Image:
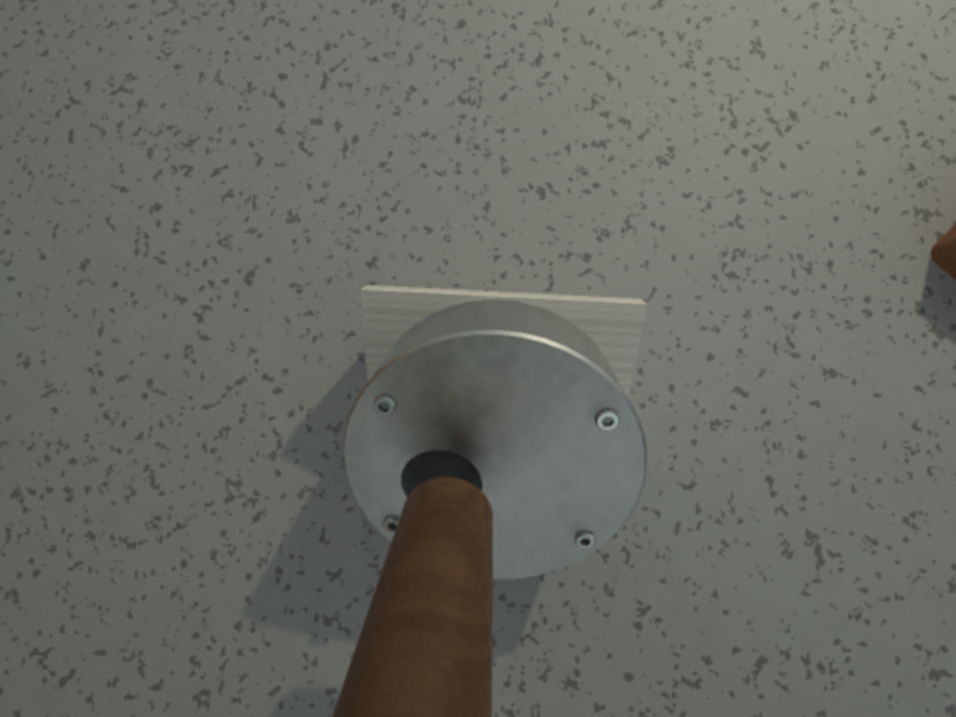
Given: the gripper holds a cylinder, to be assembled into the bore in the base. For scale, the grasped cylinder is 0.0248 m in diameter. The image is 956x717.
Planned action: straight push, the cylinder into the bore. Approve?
Not yet. Tilt the cylinder's rear end 7.0° further from the camera, pivoting on its tip. Move the cylinder 0.4 cm to the left and 0.1 cm further from the camera. Then push it straight in.
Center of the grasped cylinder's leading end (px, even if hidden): (448, 511)
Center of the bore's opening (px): (441, 484)
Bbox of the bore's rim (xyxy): [400, 450, 482, 515]
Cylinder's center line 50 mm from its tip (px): (414, 713)
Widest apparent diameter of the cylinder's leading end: 74 px
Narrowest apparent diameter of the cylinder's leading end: 63 px
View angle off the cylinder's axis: 37.7°
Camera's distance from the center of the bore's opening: 13.1 cm
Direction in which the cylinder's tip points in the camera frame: [0.04, -0.29, 0.96]
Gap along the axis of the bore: 1.2 cm
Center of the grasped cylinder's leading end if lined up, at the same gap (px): (434, 513)
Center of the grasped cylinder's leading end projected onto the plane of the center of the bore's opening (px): (453, 482)
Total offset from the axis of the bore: 0.4 cm
